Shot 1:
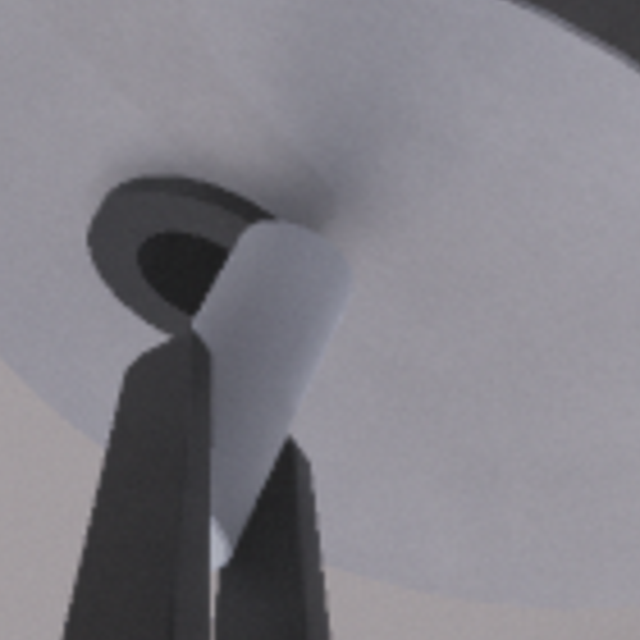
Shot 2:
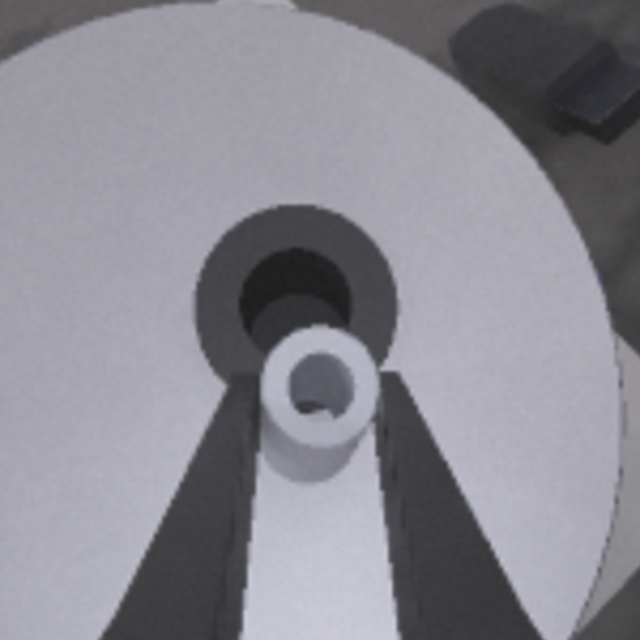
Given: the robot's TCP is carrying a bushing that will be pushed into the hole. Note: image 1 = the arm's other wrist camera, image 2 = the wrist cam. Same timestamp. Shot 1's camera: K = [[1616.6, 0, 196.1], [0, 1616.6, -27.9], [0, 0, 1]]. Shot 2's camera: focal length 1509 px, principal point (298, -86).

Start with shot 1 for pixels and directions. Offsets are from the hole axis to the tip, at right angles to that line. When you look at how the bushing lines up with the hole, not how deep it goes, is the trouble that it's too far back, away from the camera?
No
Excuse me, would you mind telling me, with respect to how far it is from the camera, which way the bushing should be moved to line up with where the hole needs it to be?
Farther from the camera
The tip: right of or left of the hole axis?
Right
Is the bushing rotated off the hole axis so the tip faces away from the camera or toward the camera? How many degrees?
Away, 1.2°
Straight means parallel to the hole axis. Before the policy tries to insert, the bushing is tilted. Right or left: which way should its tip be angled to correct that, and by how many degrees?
Left, 3.0 degrees
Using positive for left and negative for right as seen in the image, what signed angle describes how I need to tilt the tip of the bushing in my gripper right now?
3.0°
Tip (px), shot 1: (296, 266)
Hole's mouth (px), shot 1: (199, 278)
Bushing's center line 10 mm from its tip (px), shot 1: (240, 375)
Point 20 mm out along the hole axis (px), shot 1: (91, 503)
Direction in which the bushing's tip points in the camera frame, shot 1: [0.41, -0.60, 0.69]
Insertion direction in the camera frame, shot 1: [0.37, -0.63, 0.68]
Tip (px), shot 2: (307, 430)
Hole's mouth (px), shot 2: (295, 304)
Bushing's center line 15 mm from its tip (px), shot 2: (316, 402)
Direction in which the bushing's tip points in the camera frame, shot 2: [-0.04, 0.45, 0.89]
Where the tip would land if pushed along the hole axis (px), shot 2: (307, 433)
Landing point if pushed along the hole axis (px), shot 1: (304, 246)
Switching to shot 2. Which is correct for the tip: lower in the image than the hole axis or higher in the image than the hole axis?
Lower
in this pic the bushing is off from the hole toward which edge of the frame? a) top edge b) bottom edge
b
